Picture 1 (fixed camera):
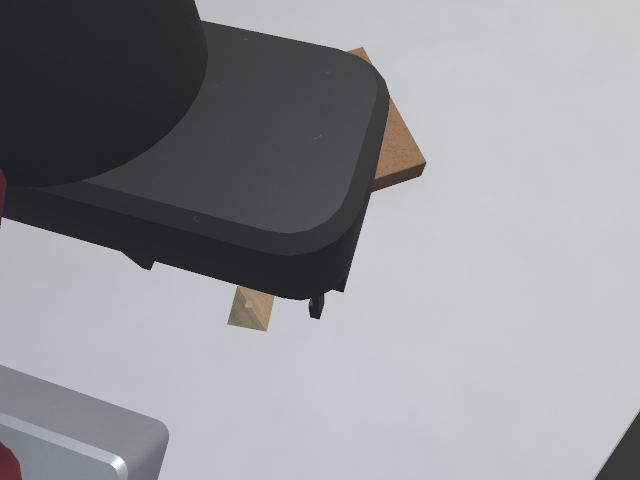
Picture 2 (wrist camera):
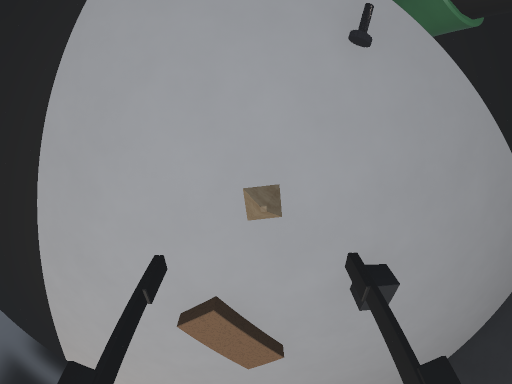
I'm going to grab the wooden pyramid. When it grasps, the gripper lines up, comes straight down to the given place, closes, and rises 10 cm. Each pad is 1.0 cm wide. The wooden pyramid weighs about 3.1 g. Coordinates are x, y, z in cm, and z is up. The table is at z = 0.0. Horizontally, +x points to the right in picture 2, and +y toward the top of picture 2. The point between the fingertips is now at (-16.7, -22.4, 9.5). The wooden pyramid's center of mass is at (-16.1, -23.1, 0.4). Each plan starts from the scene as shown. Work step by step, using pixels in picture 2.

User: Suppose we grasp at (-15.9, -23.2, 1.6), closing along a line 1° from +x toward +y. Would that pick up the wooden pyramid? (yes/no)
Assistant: Open fingertips: (207, 212) and (322, 210)
Their height above the table: 1.6 cm
Way in: clear.
Between the pads: nothing. They close 0.3 cm short of it.
Answer: no

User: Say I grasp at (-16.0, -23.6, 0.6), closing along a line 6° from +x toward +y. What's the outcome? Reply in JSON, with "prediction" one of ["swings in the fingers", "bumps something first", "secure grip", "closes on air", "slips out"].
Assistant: Open fingertips: (209, 216) and (317, 204)
Their height above the table: 0.6 cm
Way in: clear.
The fingers overlap it by 0.7 cm from their tips.
They meet a corner or a slope.
That's too steep for friction to hold.
Answer: {"prediction": "slips out"}
